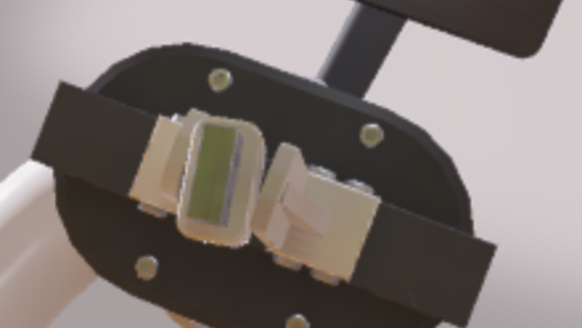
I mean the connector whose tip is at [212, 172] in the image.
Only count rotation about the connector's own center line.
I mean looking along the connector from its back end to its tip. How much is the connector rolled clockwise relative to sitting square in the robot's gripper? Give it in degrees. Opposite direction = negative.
10.6
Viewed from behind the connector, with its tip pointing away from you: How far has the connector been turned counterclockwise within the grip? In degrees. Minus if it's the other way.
-10.6
